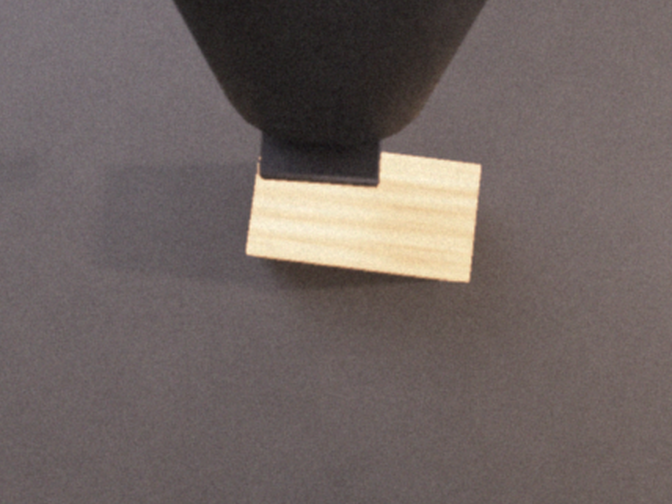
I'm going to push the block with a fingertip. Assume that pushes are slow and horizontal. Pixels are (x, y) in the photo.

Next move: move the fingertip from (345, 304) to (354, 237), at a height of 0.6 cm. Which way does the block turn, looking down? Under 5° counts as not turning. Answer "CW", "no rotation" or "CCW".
no rotation
